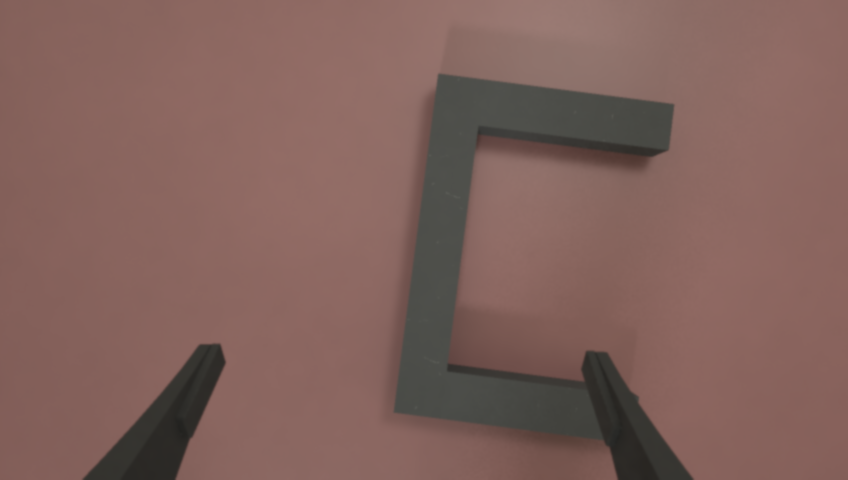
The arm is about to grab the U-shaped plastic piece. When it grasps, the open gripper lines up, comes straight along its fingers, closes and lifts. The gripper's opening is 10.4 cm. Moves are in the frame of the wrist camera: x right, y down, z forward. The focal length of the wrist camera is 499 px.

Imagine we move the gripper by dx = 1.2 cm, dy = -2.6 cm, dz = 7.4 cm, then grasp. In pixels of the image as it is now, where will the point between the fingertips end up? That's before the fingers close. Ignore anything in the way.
(438, 257)

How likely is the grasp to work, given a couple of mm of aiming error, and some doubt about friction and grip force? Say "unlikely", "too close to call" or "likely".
too close to call

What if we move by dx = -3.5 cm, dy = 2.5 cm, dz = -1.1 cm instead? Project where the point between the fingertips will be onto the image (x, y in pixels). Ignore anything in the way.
(270, 457)

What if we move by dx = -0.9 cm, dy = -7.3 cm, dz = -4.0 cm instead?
(350, 54)

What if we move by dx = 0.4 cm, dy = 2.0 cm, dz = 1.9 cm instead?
(419, 404)
